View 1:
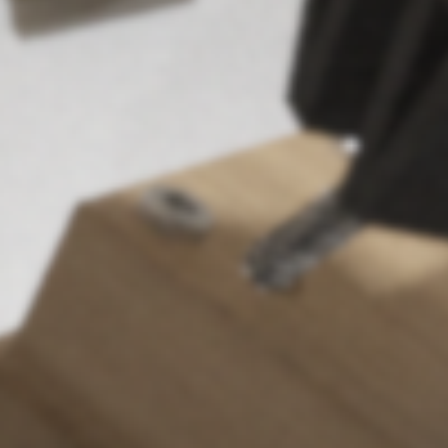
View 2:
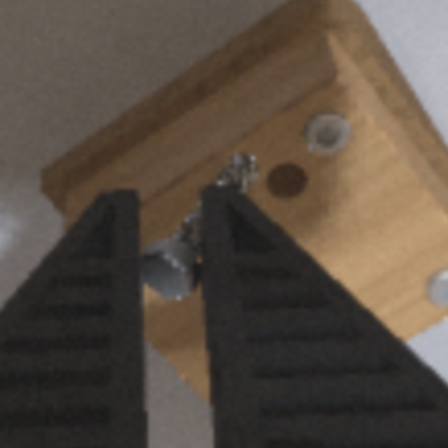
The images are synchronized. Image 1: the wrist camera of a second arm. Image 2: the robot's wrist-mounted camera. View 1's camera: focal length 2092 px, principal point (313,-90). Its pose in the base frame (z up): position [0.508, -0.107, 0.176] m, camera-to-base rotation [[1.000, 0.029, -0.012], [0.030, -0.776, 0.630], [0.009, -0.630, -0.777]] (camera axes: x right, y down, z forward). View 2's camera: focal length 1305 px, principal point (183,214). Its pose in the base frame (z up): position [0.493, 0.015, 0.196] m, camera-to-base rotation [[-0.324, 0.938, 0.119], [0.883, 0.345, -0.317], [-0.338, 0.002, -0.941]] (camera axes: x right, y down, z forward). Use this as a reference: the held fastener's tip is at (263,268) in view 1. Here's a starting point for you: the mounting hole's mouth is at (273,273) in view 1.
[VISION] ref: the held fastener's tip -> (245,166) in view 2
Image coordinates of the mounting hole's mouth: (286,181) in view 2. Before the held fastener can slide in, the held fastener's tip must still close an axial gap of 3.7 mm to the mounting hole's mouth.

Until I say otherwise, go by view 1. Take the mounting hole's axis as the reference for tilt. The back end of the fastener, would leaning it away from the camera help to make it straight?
Yes

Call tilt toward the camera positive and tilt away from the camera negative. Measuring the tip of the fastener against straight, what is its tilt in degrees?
-21°

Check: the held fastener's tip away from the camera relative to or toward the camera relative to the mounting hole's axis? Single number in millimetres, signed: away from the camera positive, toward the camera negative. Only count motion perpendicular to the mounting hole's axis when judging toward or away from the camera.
-7
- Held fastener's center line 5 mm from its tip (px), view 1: (304,239)
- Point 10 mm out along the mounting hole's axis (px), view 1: (326,166)
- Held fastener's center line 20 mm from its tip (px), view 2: (175,262)
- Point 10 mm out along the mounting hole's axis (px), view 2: (295,223)
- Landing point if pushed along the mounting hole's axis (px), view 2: (243,151)
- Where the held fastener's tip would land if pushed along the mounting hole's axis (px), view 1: (243,309)

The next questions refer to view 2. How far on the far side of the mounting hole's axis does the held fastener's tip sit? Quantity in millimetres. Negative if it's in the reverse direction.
-5

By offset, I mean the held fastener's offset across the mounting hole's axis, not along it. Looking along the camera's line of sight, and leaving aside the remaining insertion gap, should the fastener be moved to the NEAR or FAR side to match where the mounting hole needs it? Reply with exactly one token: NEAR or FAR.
FAR
